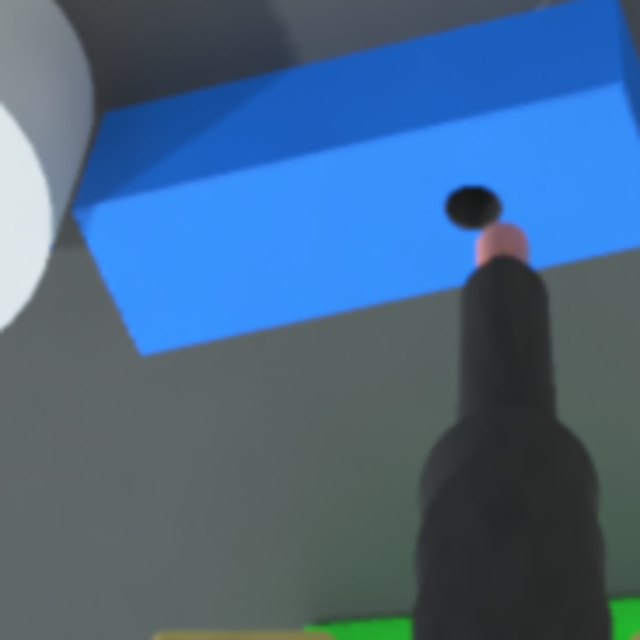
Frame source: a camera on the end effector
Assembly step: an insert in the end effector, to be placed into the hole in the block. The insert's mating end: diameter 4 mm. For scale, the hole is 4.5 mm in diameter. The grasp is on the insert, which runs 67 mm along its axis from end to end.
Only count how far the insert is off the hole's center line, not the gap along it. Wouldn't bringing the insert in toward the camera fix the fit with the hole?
No

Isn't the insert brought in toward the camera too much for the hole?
Yes

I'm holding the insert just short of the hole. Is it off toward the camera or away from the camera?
It's off toward the camera.

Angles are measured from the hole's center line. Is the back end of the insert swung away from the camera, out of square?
No

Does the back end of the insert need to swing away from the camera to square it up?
Yes

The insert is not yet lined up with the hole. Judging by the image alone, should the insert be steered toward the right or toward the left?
Toward the left
